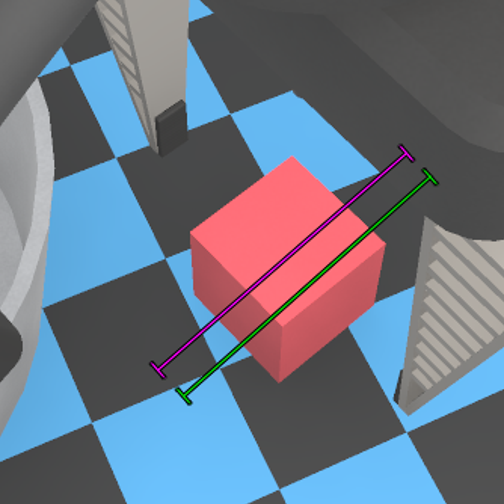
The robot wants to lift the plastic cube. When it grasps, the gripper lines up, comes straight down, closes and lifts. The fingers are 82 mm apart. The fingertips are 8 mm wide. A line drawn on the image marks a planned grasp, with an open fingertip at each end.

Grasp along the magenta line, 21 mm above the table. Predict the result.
It's held firmly, and lifts cleanly.
